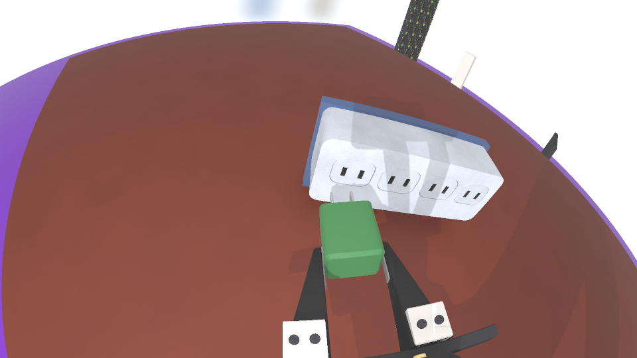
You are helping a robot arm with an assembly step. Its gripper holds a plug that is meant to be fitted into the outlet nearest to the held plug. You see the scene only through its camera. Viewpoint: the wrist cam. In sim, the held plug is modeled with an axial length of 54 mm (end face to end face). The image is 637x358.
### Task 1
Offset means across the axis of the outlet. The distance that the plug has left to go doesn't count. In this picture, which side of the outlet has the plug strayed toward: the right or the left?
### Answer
It has strayed toward the left.
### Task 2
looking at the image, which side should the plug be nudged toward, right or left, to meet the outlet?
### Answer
right
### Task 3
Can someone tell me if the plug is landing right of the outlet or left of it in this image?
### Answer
It's landing left of it.
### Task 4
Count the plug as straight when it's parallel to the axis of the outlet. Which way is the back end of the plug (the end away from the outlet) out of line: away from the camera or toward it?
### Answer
Toward it
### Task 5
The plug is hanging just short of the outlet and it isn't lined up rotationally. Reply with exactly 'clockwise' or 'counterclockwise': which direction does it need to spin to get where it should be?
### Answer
clockwise
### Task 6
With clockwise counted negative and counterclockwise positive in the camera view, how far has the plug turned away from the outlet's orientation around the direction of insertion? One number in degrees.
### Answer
+13°
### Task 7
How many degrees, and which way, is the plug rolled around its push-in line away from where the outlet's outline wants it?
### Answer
13° counterclockwise.
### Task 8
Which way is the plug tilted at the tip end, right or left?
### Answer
Left
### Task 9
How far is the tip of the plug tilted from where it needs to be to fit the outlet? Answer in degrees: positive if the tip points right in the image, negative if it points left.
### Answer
-6°
